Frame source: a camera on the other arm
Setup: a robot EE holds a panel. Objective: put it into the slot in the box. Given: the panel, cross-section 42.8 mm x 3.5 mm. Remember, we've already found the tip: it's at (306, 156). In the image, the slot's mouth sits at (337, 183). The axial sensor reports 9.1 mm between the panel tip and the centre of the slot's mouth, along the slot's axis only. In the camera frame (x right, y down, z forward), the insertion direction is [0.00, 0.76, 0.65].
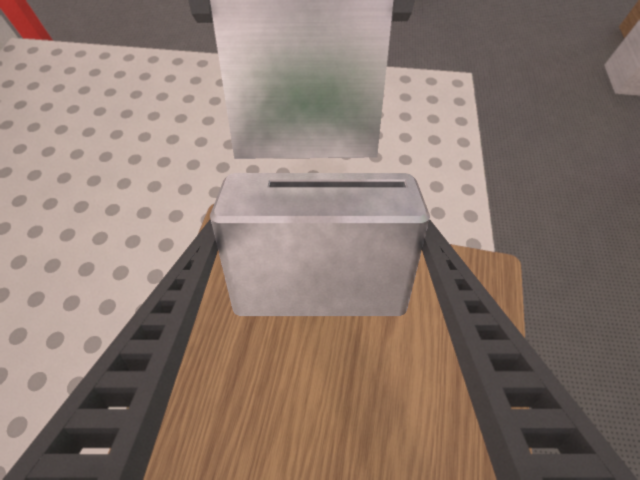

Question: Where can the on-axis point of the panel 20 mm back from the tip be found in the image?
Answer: (304, 86)

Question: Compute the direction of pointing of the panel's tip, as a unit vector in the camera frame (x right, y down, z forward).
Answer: [0.00, 0.80, 0.60]

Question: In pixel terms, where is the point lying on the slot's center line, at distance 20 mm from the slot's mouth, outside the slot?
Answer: (339, 122)

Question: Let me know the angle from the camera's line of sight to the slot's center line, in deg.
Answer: 58

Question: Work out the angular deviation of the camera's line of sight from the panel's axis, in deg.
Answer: 66

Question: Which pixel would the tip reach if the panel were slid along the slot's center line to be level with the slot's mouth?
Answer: (306, 182)

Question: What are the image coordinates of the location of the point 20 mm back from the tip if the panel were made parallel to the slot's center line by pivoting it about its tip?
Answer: (304, 88)

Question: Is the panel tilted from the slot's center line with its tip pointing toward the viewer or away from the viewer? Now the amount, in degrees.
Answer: 4° toward

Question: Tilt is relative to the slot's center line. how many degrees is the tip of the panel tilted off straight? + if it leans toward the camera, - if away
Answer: +4°

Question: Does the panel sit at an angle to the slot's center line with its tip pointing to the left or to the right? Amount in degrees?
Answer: 0°
